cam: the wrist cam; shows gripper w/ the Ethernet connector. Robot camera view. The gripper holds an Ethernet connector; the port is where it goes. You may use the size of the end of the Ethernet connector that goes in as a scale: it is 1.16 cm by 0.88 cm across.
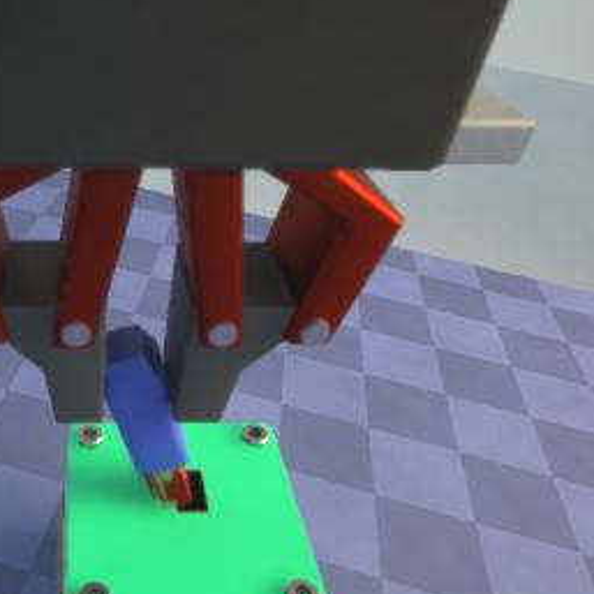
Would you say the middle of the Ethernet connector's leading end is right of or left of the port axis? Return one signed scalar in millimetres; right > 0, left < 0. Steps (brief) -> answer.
Leading end at [175, 487], port at [189, 490]
Gap along the axis ≈ 1.8 mm
Pushed straight in, it lands at [174, 491]
Its miss has a component of 14.5 px left
Scale that way ≈ 4.23 px/mm
Offset = 14.5 / 4.23 = 3.4 mm
=> -3.4
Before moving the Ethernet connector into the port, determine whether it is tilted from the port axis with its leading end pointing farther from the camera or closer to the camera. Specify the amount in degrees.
5° farther
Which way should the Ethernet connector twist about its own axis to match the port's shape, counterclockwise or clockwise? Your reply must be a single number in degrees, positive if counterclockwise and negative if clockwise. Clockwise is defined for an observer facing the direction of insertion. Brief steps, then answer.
Across its leading end, its midline runs from [157, 490] to [193, 483]
Matched to the port, that would run from [157, 490] to [193, 483]
So it's rolled about 0°
=> 0
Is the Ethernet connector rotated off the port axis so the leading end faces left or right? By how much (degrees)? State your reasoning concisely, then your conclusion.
Leading end at [175, 487]
30 mm back along its center line: [143, 401]
If it were straight, that would be at [190, 396]
The difference has a component of 45.4 px left
At about 4.88 px/mm, that's 45.4 / 4.88 = 9.3 mm
Its tail end leans asin(9.3 / 30) = 18° that way, so its leading end points right
=> 18° right
